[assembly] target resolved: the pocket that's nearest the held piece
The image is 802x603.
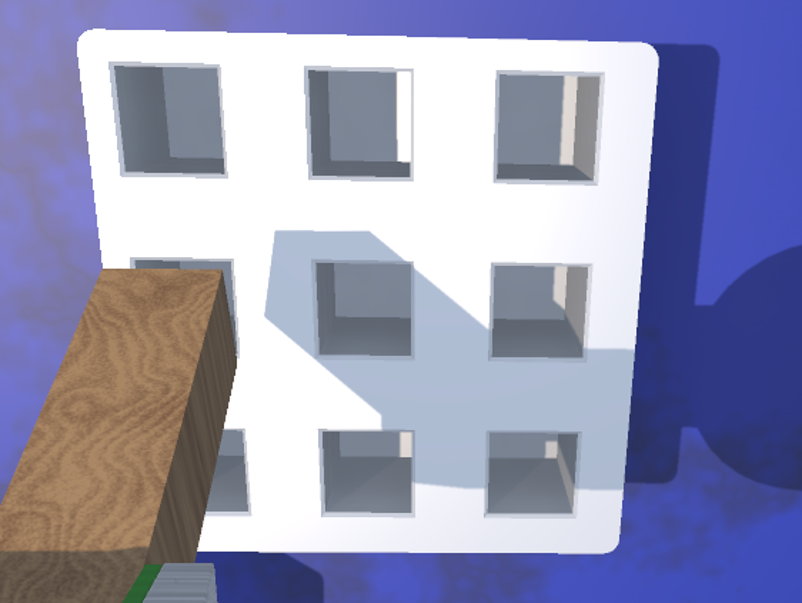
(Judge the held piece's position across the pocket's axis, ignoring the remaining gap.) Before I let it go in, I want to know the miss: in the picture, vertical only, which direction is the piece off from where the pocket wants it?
Up
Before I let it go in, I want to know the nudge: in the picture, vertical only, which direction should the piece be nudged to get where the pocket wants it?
Down
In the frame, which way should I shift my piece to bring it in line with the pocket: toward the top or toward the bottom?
bottom
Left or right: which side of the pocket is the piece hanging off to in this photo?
right
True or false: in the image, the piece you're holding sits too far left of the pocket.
False
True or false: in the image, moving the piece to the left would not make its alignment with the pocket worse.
True
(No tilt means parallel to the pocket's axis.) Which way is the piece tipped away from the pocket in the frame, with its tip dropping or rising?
rising
